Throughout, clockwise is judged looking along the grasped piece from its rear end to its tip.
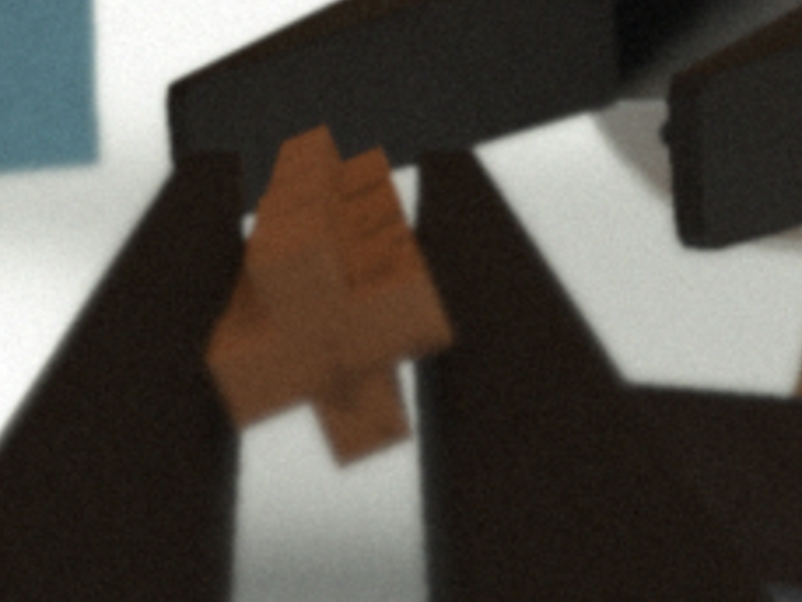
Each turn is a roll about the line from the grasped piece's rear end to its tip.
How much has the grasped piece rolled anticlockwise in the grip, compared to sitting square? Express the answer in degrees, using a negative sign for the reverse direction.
23
